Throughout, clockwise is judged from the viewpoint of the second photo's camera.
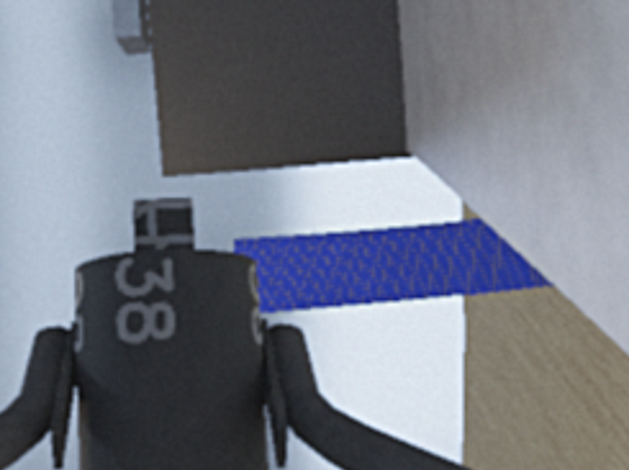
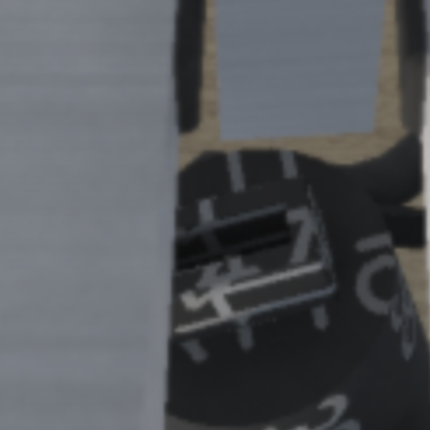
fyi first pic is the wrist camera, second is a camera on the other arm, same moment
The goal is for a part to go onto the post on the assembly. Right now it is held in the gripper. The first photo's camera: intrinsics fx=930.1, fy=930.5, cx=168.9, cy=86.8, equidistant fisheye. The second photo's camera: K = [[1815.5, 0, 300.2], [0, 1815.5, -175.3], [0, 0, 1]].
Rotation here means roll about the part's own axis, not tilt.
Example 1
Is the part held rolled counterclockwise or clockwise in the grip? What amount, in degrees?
0.1° clockwise
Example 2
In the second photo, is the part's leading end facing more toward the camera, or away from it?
toward
